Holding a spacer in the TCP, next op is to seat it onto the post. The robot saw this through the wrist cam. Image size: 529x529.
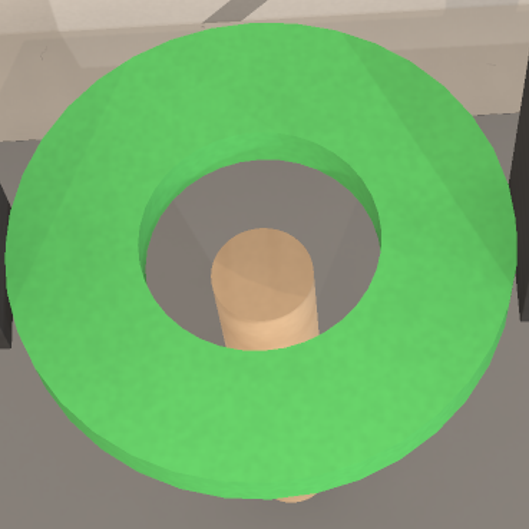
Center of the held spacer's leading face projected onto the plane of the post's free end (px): (268, 301)

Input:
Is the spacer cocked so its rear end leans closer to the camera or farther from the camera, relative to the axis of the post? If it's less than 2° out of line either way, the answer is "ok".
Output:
ok

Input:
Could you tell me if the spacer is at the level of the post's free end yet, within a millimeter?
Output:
No
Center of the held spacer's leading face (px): (263, 262)
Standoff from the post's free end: 7 mm
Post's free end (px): (262, 273)
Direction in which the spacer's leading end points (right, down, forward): [0.05, 0.38, 0.92]
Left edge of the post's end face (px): (211, 281)

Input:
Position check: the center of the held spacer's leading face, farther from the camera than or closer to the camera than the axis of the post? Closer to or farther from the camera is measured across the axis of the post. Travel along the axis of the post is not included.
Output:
Closer

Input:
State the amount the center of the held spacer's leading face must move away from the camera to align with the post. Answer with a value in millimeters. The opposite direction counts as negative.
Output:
+3
